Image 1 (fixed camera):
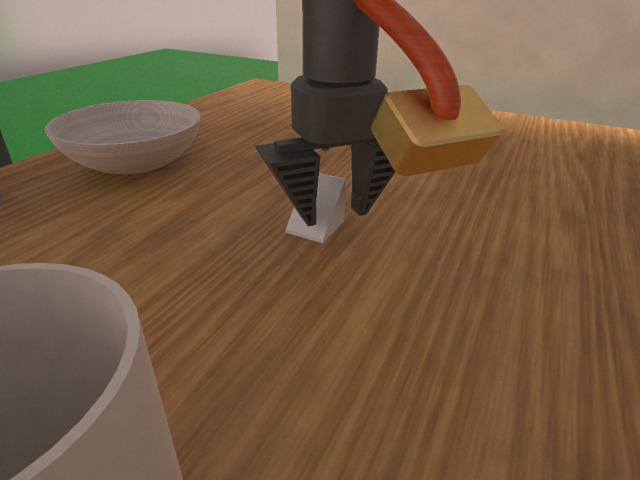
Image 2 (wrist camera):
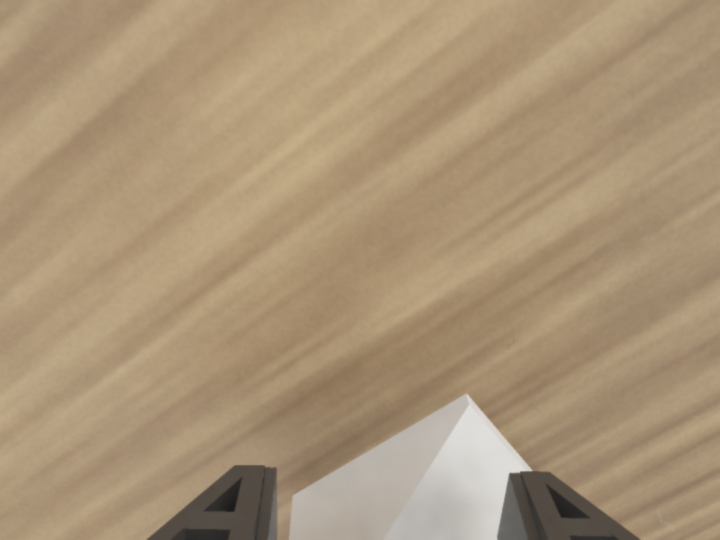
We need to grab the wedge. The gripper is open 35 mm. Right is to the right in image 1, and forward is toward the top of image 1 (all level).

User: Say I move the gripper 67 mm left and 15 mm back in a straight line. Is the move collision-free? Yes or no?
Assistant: No
